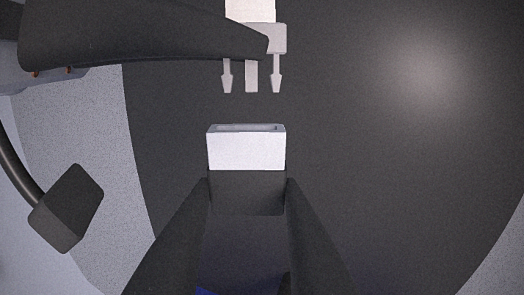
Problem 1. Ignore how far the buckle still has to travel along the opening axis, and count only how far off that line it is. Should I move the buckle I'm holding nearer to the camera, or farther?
I should move it nearer.

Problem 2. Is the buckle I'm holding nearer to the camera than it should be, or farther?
It's farther than it should be.

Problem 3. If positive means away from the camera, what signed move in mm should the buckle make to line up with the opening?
-4 mm

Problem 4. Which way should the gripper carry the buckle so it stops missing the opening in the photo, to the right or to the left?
It should carry it to the left.

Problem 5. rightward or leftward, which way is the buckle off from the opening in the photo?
rightward
